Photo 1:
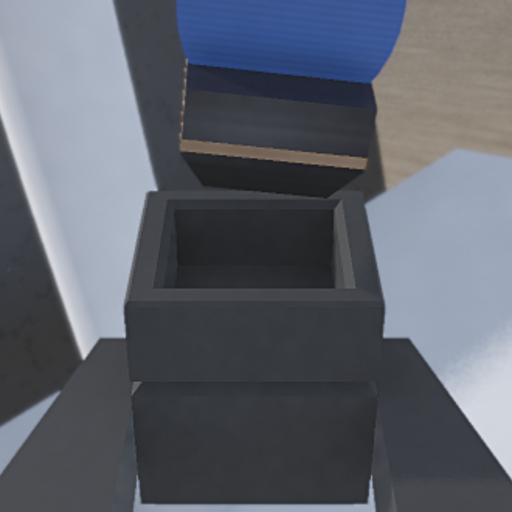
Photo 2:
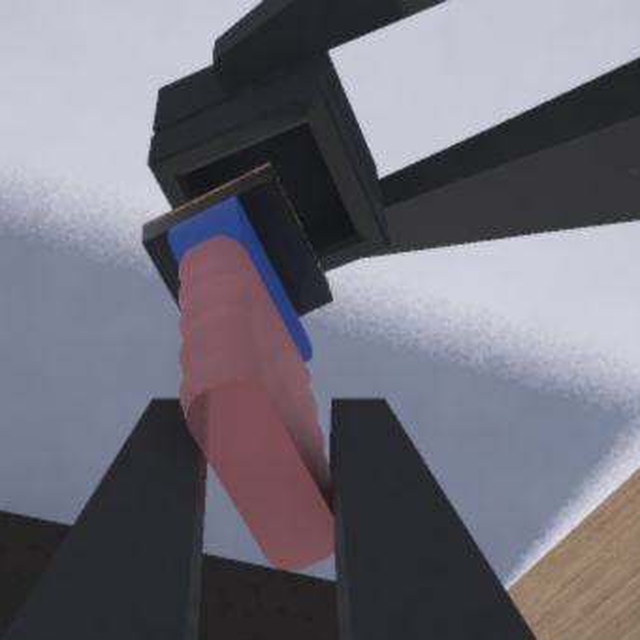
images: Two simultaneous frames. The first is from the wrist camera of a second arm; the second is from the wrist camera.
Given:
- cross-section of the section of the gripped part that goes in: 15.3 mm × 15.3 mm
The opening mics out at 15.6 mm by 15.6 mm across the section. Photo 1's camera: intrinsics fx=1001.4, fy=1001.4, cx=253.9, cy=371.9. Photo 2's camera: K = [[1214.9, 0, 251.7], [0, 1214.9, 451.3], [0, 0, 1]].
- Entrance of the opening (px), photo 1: (254, 240)
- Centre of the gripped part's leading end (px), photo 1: (263, 159)
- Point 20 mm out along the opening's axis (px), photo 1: (254, 16)
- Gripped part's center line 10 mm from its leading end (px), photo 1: (279, 56)
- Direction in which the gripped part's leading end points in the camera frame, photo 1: [-0.12, 0.73, 0.67]
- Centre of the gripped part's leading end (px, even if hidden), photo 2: (235, 240)
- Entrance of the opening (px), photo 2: (271, 208)
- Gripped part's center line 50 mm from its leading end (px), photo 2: (263, 458)
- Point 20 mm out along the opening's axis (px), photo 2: (274, 298)
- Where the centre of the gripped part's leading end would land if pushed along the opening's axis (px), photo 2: (235, 215)
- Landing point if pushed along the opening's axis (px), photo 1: (263, 219)

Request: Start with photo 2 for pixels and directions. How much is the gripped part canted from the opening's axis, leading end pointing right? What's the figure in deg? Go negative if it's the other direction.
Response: -3

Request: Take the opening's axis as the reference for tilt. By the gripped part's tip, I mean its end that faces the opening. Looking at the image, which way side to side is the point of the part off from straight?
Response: Left

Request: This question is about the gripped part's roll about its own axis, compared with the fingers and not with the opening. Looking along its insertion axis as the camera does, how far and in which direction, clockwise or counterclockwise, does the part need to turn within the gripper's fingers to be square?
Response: It needs to turn 26° clockwise in the fingers.

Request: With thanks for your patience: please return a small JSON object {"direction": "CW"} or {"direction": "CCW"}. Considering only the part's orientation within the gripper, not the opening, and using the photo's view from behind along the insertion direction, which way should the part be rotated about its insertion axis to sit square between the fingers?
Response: {"direction": "CW"}

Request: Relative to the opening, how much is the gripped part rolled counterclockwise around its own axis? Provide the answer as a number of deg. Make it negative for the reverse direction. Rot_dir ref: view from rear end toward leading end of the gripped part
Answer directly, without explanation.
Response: 1

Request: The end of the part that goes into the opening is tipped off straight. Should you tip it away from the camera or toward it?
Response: toward

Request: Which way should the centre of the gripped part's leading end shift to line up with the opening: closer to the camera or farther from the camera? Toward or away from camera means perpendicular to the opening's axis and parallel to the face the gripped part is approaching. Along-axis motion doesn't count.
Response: Closer

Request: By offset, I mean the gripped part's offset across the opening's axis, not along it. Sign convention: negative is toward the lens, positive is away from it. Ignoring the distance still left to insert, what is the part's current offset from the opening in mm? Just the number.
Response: 1.0

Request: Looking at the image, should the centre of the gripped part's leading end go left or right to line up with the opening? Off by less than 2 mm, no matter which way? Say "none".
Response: Right

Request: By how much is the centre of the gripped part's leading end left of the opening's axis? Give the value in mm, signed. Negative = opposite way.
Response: 4.2

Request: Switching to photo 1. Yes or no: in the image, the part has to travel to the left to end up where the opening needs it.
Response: Yes
